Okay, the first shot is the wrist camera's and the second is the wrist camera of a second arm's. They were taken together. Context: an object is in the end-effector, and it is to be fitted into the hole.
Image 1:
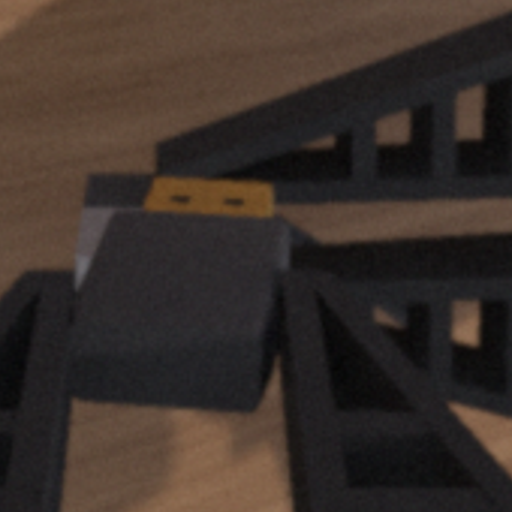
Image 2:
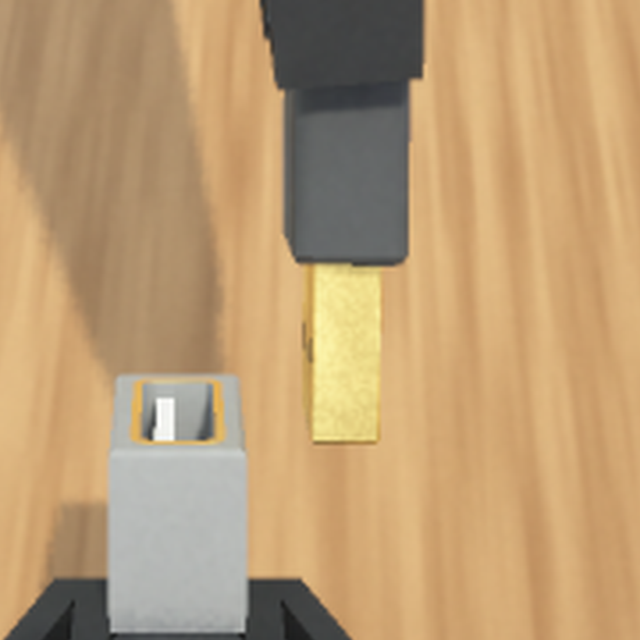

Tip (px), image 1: [213, 200]
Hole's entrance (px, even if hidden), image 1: [157, 299]
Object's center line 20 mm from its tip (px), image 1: [188, 284]
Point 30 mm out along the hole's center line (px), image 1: [151, 459]
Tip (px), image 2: [339, 425]
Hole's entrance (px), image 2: [177, 410]
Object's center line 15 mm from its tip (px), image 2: [341, 207]
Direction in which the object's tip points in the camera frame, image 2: [-0.01, 1.00, 0.02]
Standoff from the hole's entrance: 0.9 mm
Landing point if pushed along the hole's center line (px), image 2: [338, 438]
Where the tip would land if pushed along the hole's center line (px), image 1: [213, 197]
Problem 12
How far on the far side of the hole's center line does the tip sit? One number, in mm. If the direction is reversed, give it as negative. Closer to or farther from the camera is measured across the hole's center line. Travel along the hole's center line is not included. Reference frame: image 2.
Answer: -5.4
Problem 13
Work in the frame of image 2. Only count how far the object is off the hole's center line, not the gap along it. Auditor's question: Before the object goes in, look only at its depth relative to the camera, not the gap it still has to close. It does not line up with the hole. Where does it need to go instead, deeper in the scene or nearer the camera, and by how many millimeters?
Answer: Deeper in the scene, 5.4 mm
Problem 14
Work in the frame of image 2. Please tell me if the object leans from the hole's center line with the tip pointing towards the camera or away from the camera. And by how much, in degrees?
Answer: 7.5 deg towards
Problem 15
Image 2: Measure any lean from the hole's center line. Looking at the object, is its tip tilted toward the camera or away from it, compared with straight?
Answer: toward
